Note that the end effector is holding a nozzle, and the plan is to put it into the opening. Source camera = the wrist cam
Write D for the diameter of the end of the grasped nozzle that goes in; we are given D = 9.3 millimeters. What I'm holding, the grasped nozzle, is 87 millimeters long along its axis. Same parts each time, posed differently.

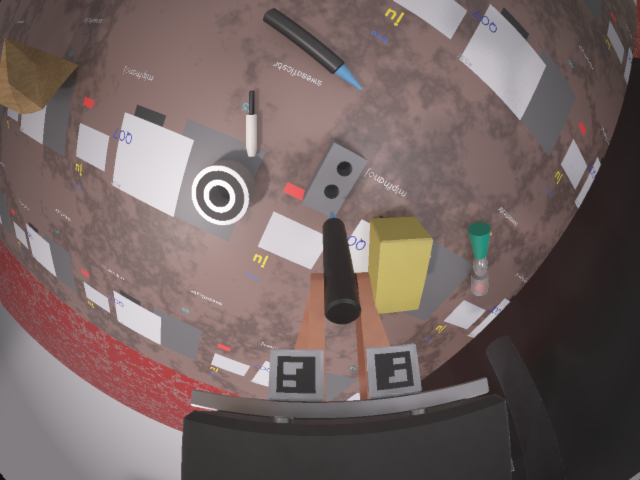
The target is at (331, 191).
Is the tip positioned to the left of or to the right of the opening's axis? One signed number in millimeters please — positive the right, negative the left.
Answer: -1.6
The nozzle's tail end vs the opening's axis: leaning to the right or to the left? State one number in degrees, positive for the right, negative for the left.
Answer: 0.0
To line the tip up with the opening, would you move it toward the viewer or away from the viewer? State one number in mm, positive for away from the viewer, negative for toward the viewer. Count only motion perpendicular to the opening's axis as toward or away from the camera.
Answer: -9.4
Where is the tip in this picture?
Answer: (331, 212)
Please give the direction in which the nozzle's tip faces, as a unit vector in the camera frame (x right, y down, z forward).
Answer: [-0.01, -0.48, 0.88]

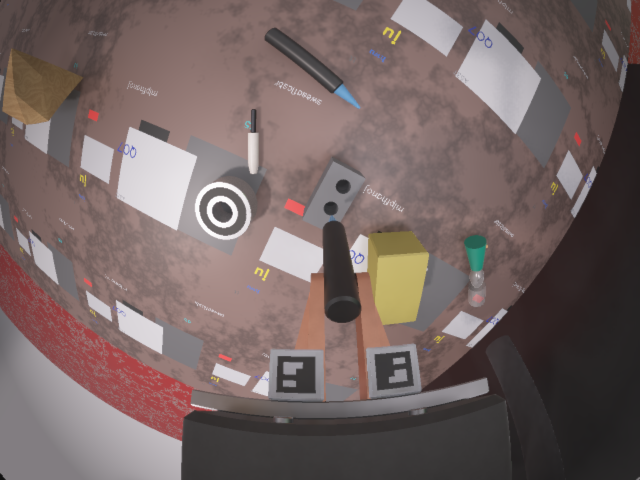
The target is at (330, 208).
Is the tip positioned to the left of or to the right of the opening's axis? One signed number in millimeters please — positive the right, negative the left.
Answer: 0.0
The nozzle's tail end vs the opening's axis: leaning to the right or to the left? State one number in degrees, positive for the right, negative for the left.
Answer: 0.0
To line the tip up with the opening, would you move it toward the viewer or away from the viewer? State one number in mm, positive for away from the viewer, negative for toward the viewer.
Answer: 0.0
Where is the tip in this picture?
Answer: (331, 216)
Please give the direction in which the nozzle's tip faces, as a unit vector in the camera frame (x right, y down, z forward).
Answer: [-0.01, -0.44, 0.90]

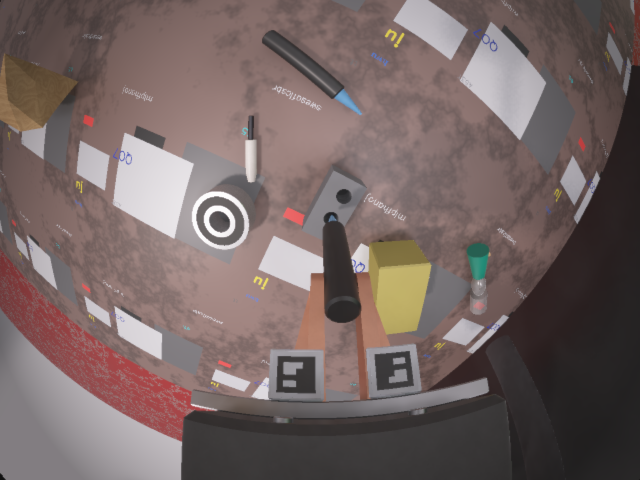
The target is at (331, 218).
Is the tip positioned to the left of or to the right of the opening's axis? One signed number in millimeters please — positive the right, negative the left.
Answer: 0.7
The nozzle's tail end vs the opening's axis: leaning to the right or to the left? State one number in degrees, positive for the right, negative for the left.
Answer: 0.0
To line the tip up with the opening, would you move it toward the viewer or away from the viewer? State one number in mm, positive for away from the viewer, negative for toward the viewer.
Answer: 4.8
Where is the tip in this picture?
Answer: (331, 216)
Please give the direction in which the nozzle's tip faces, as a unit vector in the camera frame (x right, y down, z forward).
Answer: [-0.01, -0.44, 0.90]

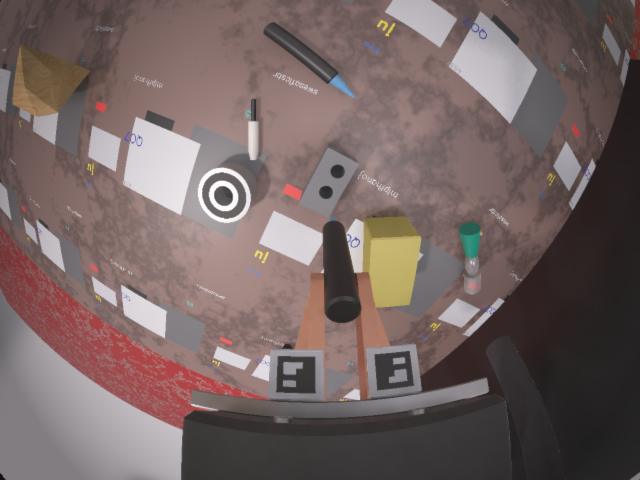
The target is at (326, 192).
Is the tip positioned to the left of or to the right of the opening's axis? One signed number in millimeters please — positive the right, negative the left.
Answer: 3.5
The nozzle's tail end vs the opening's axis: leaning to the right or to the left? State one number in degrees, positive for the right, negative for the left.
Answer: 1.4
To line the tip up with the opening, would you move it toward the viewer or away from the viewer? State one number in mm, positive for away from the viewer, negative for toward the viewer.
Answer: -7.5
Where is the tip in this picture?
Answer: (331, 216)
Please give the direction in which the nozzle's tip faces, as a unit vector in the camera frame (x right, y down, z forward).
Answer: [-0.01, -0.44, 0.90]

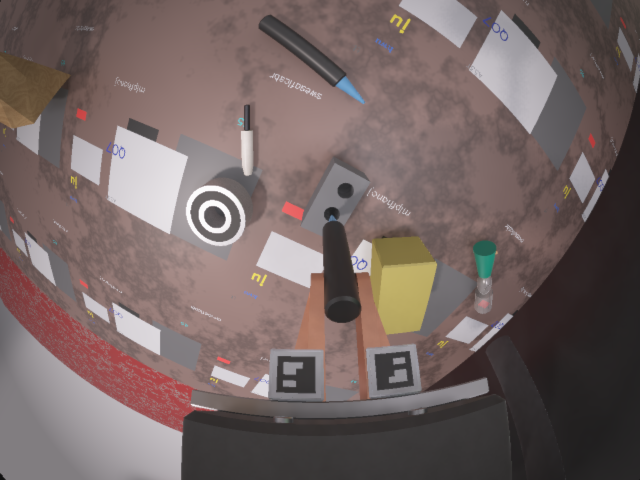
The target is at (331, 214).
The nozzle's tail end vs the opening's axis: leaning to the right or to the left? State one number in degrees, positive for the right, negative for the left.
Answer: 0.8
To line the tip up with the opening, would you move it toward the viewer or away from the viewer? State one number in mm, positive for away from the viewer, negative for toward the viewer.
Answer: -1.5
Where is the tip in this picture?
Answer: (331, 216)
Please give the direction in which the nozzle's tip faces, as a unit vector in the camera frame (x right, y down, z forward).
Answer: [-0.01, -0.44, 0.90]
